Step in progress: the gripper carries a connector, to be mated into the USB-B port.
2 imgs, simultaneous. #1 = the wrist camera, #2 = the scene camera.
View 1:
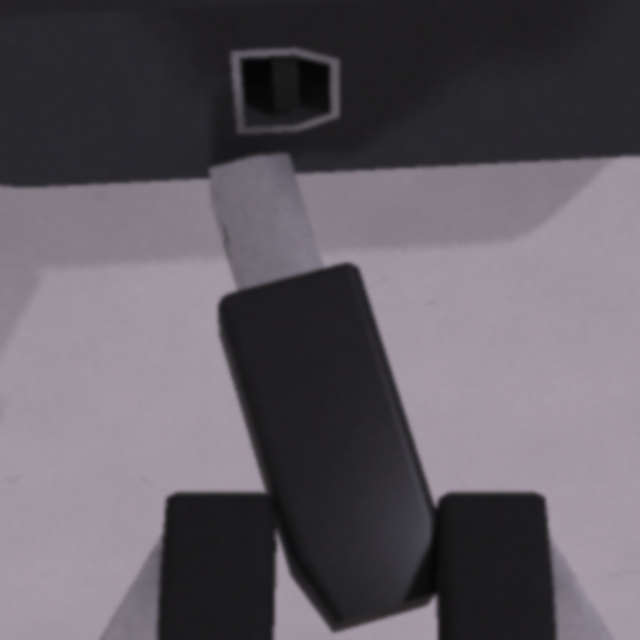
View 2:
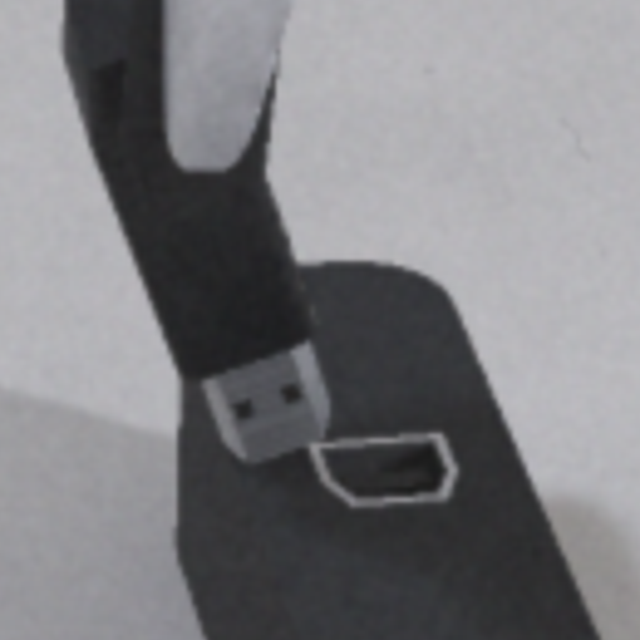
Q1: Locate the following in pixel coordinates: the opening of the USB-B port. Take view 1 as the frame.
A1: [286, 91]
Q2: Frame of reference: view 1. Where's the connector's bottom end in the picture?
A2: [248, 174]
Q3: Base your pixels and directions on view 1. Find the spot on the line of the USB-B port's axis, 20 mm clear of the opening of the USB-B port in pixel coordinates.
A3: [298, 270]
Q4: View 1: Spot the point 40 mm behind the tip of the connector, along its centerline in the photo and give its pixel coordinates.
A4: [377, 596]
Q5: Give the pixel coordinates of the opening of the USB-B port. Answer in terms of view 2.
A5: [387, 470]
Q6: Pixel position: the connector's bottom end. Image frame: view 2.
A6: [276, 420]
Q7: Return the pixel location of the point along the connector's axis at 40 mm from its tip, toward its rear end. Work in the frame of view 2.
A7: [130, 28]
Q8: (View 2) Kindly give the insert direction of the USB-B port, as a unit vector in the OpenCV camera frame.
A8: [0.04, 0.82, 0.57]
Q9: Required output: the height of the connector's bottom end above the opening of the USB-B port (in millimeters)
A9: 2.7 mm
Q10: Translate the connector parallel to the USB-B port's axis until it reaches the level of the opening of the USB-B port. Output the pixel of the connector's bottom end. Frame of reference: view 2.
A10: [275, 452]
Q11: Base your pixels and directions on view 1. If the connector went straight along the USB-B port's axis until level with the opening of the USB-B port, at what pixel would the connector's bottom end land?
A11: [247, 152]
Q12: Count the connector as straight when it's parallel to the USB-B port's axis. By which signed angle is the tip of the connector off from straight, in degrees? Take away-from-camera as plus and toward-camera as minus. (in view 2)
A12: +17°
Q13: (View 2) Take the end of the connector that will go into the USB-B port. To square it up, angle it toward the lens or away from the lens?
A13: Toward the lens
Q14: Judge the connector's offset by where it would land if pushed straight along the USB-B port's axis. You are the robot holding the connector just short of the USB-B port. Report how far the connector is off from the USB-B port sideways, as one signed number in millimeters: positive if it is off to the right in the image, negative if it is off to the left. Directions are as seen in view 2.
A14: -8.0 mm
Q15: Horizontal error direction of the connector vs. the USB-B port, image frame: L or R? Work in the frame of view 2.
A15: L
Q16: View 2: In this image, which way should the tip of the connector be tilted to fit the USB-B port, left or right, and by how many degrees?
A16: Left, 15 degrees
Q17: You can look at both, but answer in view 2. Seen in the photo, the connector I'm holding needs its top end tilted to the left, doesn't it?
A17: No
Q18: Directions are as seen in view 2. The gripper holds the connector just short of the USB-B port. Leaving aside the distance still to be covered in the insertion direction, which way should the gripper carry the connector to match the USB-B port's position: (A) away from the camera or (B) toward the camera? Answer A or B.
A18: B
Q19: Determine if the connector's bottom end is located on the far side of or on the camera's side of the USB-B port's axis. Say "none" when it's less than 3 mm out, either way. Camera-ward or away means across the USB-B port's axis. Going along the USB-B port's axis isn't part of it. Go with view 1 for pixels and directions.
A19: far side
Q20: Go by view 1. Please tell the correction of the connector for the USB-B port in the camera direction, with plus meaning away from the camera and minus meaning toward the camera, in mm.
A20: -7.4 mm
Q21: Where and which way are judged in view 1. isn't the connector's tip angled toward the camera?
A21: yes
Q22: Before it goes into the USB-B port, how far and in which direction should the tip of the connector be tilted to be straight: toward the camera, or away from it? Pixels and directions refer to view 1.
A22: 19° away from the camera
